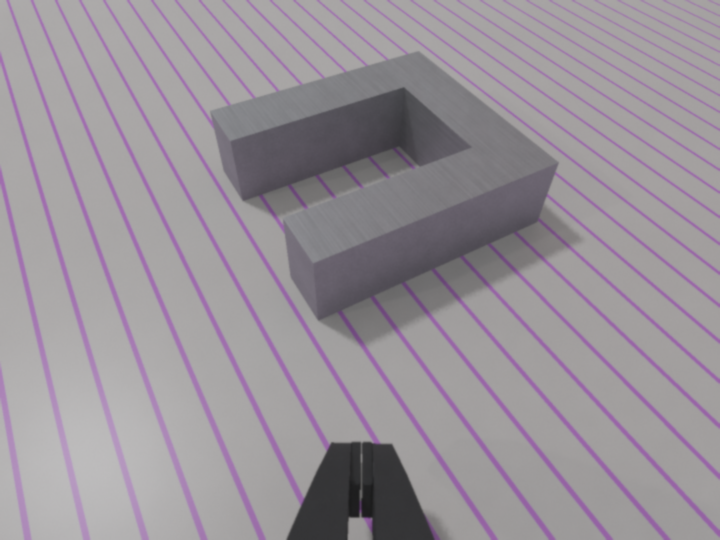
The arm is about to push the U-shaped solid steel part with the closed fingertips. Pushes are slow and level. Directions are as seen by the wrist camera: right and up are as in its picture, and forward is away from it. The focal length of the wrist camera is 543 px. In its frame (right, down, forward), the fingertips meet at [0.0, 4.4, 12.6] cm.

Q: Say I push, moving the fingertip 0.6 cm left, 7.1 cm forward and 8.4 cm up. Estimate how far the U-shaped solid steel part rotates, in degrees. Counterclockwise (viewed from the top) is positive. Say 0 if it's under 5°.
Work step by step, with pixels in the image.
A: The push goes from [361, 457] to [345, 158].
In the image, it goes mostly up.
The center of mass is at [390, 161]. Projected to the push's height, it's at [391, 148].
The push's line passes left of the center of mass.
Pushing up, left of the center of mass, turns it clockwise.
Answer: -29
